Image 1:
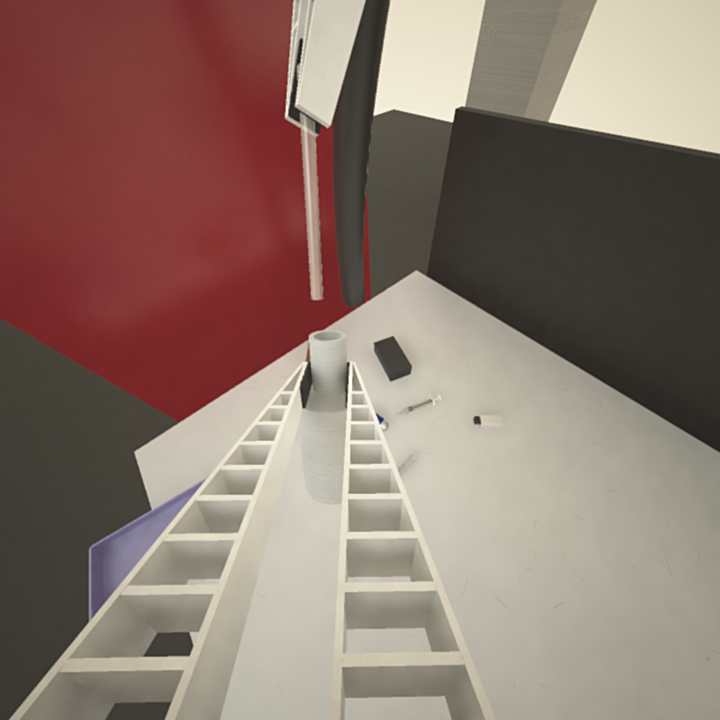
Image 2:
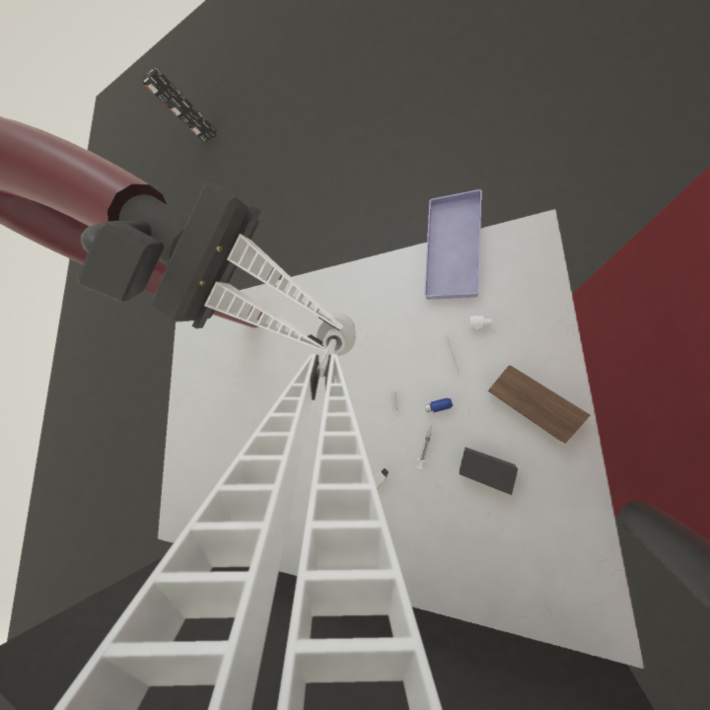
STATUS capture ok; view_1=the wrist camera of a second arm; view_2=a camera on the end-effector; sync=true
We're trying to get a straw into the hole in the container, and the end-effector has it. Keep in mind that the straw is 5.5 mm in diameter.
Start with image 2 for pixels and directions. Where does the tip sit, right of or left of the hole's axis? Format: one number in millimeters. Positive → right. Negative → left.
1.0

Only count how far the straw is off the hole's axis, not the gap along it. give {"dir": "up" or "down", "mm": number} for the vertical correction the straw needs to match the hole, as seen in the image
{"dir": "down", "mm": 4.3}

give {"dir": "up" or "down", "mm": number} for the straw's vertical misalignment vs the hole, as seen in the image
{"dir": "up", "mm": 4.3}
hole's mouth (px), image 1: [327, 335]
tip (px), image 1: [317, 298]
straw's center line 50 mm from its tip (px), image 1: [310, 178]
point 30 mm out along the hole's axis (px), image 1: [324, 277]
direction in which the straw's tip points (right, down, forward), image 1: [-0.01, 0.92, 0.40]
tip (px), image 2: [333, 342]
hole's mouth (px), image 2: [333, 343]
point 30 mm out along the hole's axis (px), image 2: [331, 349]
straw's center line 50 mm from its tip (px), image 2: [327, 356]
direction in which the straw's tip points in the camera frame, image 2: [-0.01, -0.22, 0.97]
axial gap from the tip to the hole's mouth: 19.8 mm
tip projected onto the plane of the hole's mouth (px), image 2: [334, 338]
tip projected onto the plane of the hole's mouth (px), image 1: [319, 336]
